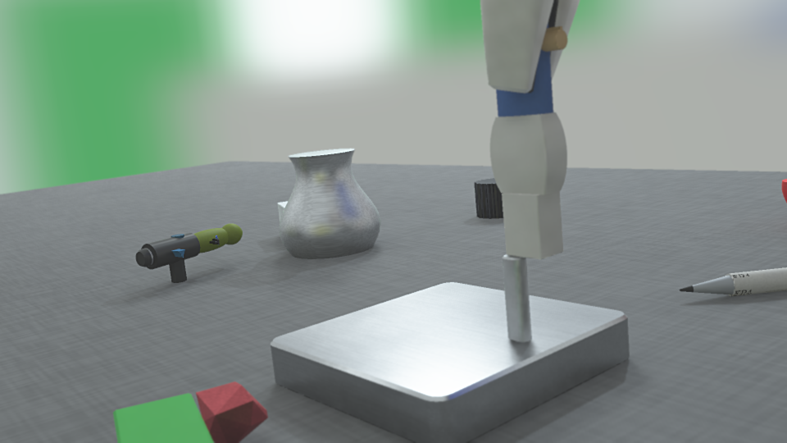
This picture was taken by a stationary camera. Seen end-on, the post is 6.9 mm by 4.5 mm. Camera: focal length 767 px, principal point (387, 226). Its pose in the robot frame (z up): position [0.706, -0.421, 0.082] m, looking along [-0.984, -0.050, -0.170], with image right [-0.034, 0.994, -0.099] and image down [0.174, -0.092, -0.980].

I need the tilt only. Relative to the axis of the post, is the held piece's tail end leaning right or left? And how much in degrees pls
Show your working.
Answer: Lower end at (534, 253)
30 mm back along its center line: (526, 139)
If it were straight, that would be at (526, 139)
The difference has a component of 0.0 px right
At about 3.97 px/mm, that's 0.0 / 3.97 = 0.0 mm
Its tail end leans asin(0.0 / 30) = 0° that way
So: 0 degrees
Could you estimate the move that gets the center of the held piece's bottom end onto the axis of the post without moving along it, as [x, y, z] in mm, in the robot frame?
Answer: [-0.4, -5.4, 0.0]
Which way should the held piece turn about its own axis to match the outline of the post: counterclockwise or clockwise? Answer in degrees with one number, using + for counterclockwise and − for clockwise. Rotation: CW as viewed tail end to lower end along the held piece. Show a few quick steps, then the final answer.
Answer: Across its lower end, its midline runs from (517, 251) to (553, 256)
Matched to the post, that would run from (517, 251) to (553, 256)
So it's rolled about 0°
So: 0
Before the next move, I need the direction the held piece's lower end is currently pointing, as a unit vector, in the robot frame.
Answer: [0.00, 0.00, -1.00]
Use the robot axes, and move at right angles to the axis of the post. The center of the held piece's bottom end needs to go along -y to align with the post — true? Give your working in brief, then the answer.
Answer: Move right ≈ -5.4 mm, along [0.12, 0.99, 0.00]
Move to the far side ≈ -0.3 mm, along [-0.99, 0.12, 0.00]
y: -5.4 × 0.99 + -0.3 × 0.12 = -5.4 mm
So: yes
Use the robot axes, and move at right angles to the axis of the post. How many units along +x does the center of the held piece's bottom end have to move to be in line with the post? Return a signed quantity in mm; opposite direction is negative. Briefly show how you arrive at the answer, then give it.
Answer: Move right ≈ -5.4 mm, along [0.12, 0.99, 0.00]
Move to the far side ≈ -0.3 mm, along [-0.99, 0.12, 0.00]
x: -5.4 × 0.12 + -0.3 × -0.99 = -0.4 mm
So: -0.4
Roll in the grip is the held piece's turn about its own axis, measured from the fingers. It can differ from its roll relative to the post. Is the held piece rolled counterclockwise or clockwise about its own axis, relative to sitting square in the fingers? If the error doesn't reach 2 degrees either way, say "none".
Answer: clockwise
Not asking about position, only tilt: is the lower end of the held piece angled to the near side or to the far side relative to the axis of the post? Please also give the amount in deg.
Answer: 0 degrees
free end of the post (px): (513, 256)
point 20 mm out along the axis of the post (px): (508, 180)
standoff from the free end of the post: 0.1 mm
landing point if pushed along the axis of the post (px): (534, 254)
